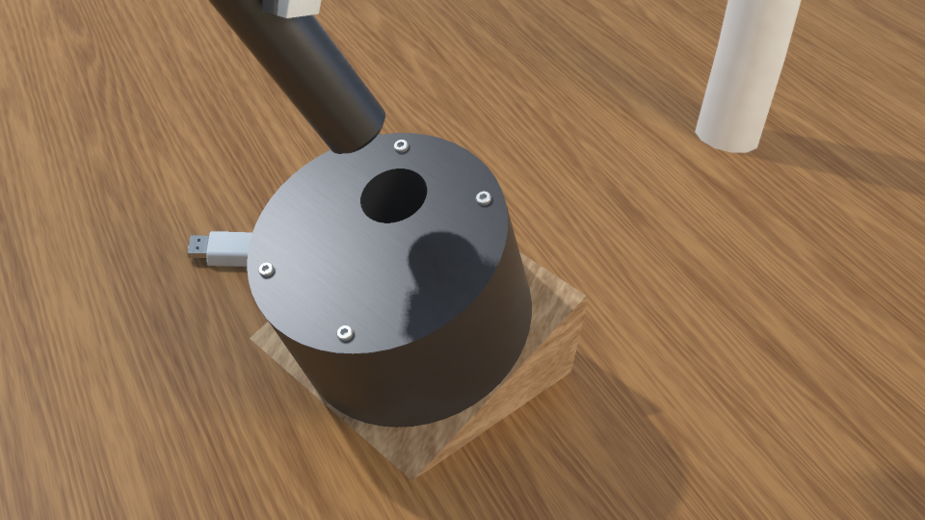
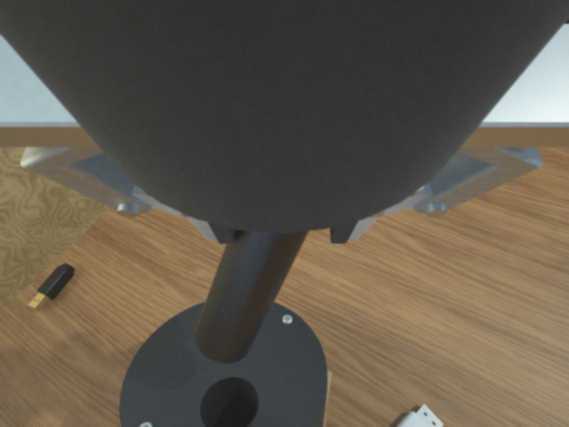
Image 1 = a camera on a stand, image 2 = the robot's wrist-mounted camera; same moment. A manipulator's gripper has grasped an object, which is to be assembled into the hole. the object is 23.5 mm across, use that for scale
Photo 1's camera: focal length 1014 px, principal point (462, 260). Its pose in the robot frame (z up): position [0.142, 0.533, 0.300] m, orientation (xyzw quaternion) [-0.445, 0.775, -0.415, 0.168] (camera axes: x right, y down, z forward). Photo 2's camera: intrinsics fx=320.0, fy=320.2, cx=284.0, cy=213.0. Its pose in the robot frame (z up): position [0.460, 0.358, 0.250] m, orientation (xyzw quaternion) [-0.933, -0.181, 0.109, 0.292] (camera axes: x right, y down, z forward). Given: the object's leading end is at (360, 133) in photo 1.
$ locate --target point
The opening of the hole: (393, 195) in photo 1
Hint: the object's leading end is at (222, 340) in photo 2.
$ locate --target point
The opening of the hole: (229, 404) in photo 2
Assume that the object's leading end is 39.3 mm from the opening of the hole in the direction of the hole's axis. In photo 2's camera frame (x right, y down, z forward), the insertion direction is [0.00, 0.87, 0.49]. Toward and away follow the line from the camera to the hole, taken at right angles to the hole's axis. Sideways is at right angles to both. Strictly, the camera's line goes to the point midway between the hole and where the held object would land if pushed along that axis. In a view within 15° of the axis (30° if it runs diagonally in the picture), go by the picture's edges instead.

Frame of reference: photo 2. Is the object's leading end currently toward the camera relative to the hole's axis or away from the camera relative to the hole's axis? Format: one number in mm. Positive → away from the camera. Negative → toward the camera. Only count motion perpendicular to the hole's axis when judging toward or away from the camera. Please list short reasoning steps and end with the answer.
Photo 2: leading end at (222, 340), hole at (229, 404)
Photo 1: leading end at (360, 133), hole at (393, 195)
Let g be the gap along the axis, d the offset away from photo 2's camera, and s the offset to the right in photo 2
s ≈ 0.8 mm
In photo 2 it looks 22.8 mm out along the axis: 0.52 g + 0.86 d = 22.8
In photo 1 it looks 24.4 mm out along the axis: 0.66 g - 0.62 d + 0.42 s = 24.4
Solving: g = 39.1 mm, d = 2.8 mm
Final answer: 2.8
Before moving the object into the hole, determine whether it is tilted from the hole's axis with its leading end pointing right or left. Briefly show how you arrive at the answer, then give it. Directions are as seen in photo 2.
Leading end at (222, 340)
50 mm back along its center line: (263, 244)
If it were straight, that would be at (208, 236)
The difference has a component of 52.8 px right
At about 3.04 px/mm, that's 52.8 / 3.04 = 17.4 mm
Its tail end leans asin(17.4 / 50) = 20° that way, so its leading end points left
Final answer: Left
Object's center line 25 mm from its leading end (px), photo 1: (319, 81)
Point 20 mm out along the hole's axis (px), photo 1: (379, 162)
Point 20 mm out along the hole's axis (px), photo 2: (225, 376)
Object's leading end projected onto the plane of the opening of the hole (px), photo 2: (230, 397)
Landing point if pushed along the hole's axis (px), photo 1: (389, 201)
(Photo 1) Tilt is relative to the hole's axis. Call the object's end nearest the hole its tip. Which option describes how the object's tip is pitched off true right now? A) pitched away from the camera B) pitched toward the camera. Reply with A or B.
B
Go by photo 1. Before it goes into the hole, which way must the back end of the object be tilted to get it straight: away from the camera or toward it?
The back end must be tilted 16° toward the camera.
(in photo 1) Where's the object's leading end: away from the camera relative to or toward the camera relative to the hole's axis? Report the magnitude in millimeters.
2.0 mm toward
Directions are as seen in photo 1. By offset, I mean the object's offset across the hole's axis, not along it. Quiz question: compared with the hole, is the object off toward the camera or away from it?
Toward it
